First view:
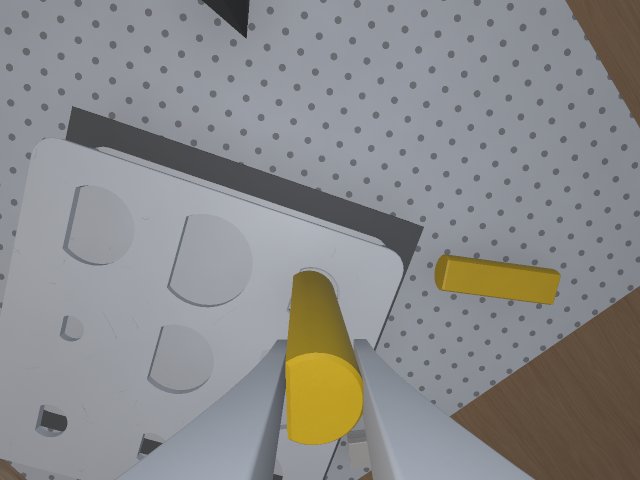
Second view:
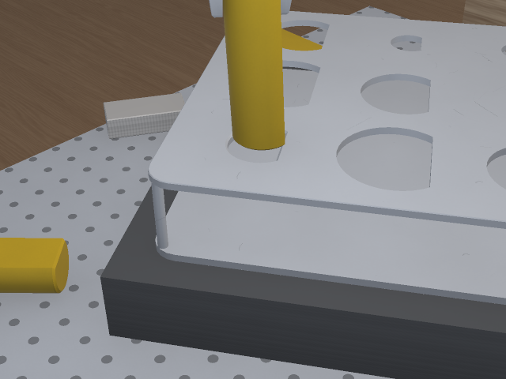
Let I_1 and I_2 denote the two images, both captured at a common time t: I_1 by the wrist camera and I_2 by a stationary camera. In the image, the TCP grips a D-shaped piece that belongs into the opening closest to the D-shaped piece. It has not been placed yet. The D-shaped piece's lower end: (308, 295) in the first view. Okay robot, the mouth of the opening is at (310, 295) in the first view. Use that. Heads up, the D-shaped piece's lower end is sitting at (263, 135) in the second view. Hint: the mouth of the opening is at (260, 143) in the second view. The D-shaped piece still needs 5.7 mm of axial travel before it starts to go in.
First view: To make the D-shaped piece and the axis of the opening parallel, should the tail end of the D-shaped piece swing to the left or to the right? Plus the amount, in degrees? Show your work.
Tip at (308, 295)
50 mm back along its center line: (311, 338)
If it were straight, that would be at (306, 338)
The difference has a component of 5.0 px to the right
At about 2.56 px/mm, that's 5.0 / 2.56 = 2.0 mm
Its tail end leans asin(2.0 / 50) = 2° that way, so its tip points to the left
Final answer: left, 2°
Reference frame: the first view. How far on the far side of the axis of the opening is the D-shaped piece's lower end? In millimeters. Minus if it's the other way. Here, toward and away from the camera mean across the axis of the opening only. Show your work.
The first view: tip at (308, 295), opening at (310, 295)
The second view: tip at (263, 135), opening at (260, 143)
Let g be the gap along the axis, d the offset away from the first view's camera, and s the offset to the right in the first view
s ≈ -1.2 mm
In the first view it looks -0.1 mm out along the axis: 0.33 g + 0.94 d + 0.01 s = -0.1
In the second view it looks 3.8 mm out along the axis: 0.85 g + 0.52 d - 0.04 s = 3.8
Solving: g = 5.7 mm, d = -2.1 mm
Final answer: -2.1
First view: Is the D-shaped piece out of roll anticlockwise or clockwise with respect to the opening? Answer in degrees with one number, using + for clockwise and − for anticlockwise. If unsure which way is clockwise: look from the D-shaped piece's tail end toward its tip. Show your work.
Across its tip, its midline runs from (290, 295) to (326, 294)
Matched to the opening, that would run from (291, 289) to (325, 300)
So it's rolled about 19° anticlockwise
Final answer: -19
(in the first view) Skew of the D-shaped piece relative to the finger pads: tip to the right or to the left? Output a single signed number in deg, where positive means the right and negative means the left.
-3
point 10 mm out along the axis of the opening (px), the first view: (310, 301)
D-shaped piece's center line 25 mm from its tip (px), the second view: (261, 86)
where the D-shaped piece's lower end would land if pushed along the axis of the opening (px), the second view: (263, 145)
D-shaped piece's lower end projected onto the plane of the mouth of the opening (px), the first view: (308, 291)
